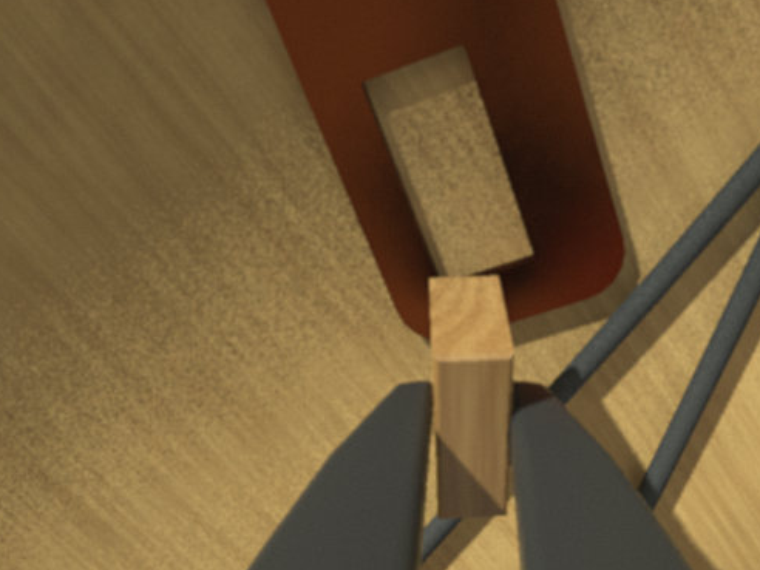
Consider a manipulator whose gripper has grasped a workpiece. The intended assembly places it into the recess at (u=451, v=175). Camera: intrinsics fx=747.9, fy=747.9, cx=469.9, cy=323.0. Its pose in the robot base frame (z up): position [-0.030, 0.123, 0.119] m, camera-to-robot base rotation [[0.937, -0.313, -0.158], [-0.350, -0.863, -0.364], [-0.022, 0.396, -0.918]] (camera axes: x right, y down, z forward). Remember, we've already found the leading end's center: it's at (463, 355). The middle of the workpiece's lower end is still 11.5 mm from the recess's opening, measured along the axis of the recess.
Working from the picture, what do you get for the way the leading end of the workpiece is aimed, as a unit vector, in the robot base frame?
[-0.03, 0.18, -0.98]

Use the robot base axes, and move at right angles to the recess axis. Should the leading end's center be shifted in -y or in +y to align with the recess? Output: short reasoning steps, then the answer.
Move right ≈ -5.1 mm, along [0.89, -0.46, 0.00]
Move away from the camera ≈ -25.1 mm, along [-0.46, -0.89, 0.00]
y: -5.1 × -0.46 + -25.1 × -0.89 = 24.7 mm
So: +y

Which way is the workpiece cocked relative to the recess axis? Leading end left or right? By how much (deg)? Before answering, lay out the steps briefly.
Leading end at (463, 355)
20 mm back along its center line: (473, 442)
If it were straight, that would be at (458, 422)
The difference has a component of 16.9 px right
At about 7.62 px/mm, that's 16.9 / 7.62 = 2.2 mm
Its tail end leans asin(2.2 / 20) = 6° that way, so its leading end points left
So: 6° left

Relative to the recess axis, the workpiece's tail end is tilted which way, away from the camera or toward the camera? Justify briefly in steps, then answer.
If it were straight, the workpiece would be seen about 26° from end-on
It's seen about 35° from end-on
Its tail end leans 35 - 26 = 9° away from the camera, so its leading end points toward the camera
So: Away

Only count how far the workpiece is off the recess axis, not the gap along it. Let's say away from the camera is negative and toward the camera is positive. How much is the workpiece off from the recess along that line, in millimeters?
-25.1 mm

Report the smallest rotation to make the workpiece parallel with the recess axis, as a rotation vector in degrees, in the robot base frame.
[-11, -2, 0]

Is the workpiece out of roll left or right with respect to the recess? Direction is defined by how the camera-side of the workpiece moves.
Right

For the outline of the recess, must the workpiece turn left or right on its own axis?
Left

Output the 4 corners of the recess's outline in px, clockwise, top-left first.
(360, 83), (463, 44), (535, 259), (441, 289)

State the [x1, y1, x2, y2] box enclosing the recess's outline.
[360, 44, 535, 289]

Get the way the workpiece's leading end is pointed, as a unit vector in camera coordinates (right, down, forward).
[-0.07, -0.54, 0.84]

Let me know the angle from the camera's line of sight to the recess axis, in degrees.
12

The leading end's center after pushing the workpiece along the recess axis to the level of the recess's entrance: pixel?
(465, 325)
